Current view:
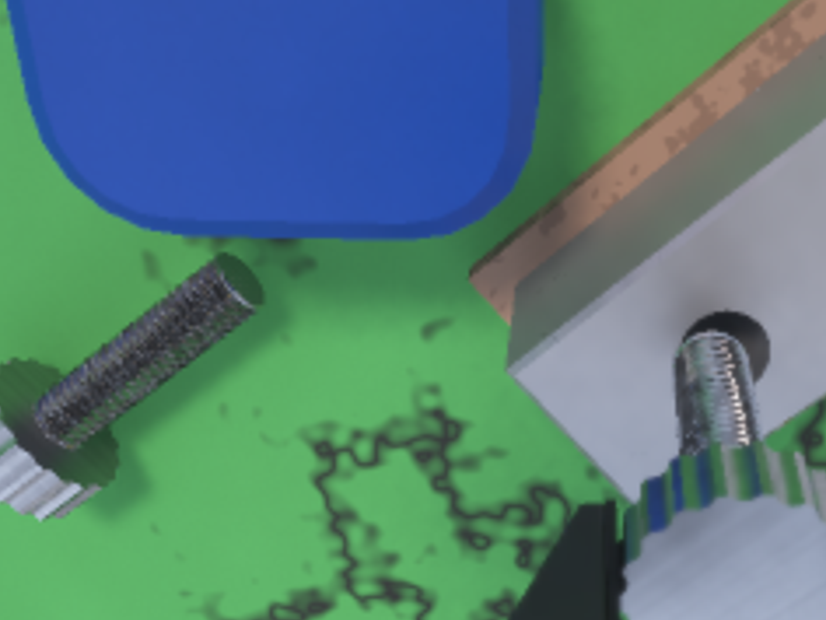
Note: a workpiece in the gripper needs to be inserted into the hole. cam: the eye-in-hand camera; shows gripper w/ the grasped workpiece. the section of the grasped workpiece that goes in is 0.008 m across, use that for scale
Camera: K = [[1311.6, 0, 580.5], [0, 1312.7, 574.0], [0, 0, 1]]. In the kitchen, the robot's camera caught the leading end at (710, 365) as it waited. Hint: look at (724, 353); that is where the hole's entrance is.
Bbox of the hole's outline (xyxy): [678, 310, 770, 395]
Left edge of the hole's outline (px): (679, 363)
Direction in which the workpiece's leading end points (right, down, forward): [0.02, -0.59, 0.81]
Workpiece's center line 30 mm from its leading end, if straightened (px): (737, 519)
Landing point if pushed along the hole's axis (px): (707, 351)
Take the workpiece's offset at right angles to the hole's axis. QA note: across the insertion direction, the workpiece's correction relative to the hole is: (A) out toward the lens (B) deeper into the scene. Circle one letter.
B
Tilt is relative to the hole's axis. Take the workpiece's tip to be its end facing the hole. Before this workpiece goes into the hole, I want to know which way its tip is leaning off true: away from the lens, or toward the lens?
Toward the lens
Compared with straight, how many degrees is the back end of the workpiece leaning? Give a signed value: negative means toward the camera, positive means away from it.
+2°
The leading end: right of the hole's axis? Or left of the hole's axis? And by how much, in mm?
Left, 1.7 mm
